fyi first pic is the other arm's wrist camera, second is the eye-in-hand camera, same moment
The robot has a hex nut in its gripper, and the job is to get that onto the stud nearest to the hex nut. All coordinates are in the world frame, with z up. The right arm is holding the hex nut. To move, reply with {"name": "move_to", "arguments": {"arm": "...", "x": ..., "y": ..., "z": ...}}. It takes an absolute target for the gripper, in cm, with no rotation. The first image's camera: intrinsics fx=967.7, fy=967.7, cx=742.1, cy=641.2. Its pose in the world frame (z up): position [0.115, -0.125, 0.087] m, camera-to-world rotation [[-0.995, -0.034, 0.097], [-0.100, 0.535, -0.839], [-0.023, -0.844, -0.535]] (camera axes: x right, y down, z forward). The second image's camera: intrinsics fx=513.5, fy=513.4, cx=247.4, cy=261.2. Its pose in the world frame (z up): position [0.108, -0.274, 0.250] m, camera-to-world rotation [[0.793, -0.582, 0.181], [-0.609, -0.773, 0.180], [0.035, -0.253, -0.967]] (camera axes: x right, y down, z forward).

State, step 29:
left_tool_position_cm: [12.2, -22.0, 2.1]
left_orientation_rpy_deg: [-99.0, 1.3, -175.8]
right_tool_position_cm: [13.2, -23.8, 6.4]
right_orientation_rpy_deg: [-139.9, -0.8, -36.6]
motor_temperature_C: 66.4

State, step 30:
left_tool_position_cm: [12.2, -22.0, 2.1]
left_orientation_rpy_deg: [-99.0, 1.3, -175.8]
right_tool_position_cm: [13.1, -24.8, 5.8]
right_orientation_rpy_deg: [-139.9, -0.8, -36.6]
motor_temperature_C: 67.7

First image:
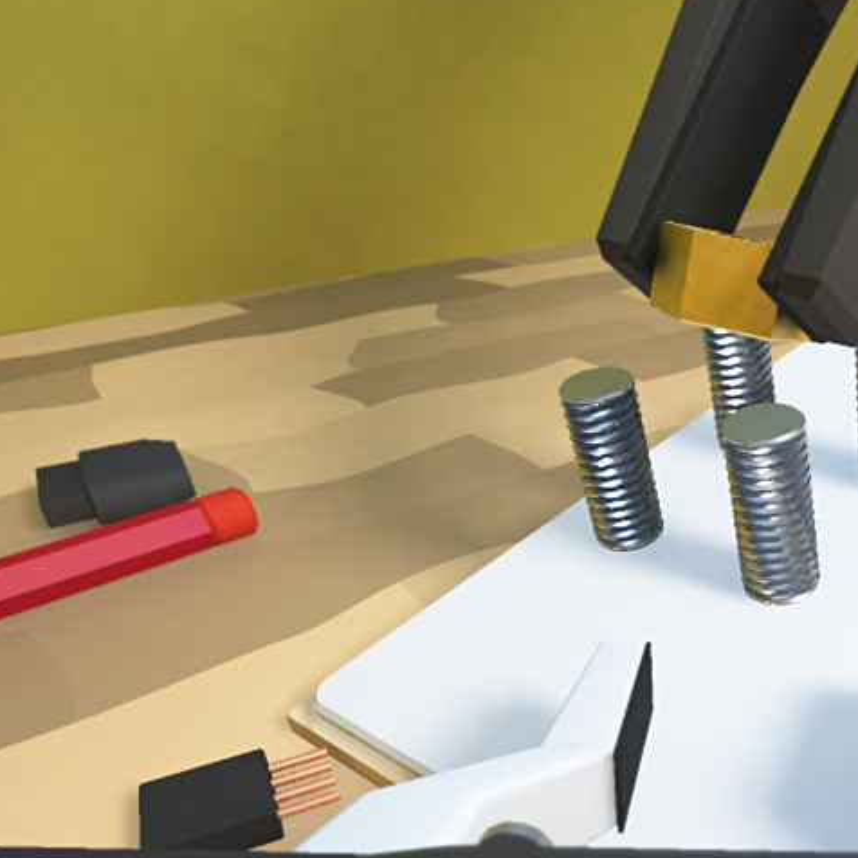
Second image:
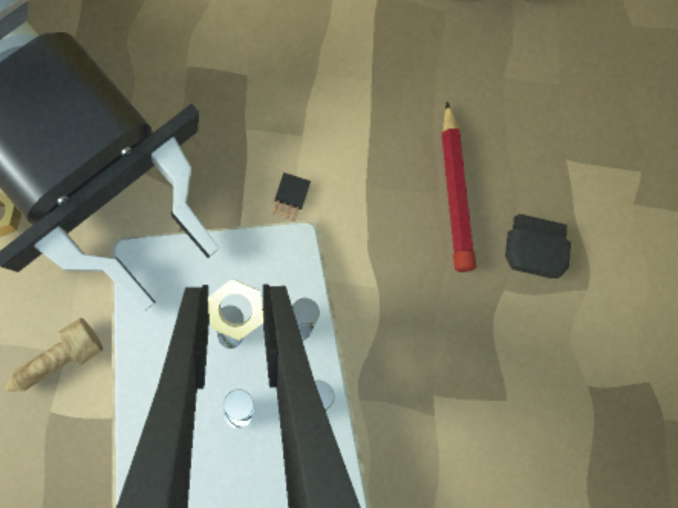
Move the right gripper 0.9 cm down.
{"name": "move_to", "arguments": {"arm": "right", "x": 13.1, "y": -24.8, "z": 4.9}}
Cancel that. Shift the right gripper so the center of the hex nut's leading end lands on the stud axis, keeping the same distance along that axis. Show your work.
Now at [13.1, -24.8, 5.8]
Move by [-0.2, 0.1, 0.0]
x: 13.1 - 0.2 = 12.9
y: -24.8 + 0.1 = -24.7
z: 5.8 + 0.0 = 5.8
Final answer: {"name": "move_to", "arguments": {"arm": "right", "x": 12.9, "y": -24.7, "z": 5.8}}
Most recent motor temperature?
67.7 C
